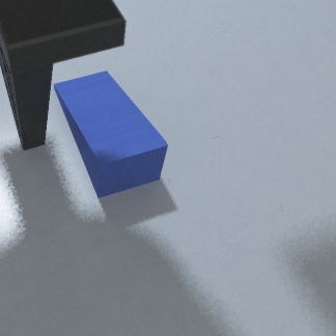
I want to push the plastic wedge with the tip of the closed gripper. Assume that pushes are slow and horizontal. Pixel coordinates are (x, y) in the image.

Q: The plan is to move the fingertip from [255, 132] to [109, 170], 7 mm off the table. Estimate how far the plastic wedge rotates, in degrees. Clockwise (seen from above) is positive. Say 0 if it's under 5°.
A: 35
